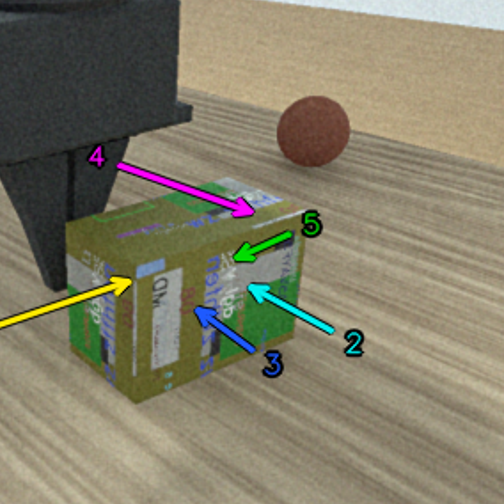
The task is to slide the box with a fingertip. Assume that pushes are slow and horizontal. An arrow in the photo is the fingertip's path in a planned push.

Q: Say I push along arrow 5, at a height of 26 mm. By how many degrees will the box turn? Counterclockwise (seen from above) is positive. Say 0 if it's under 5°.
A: 0
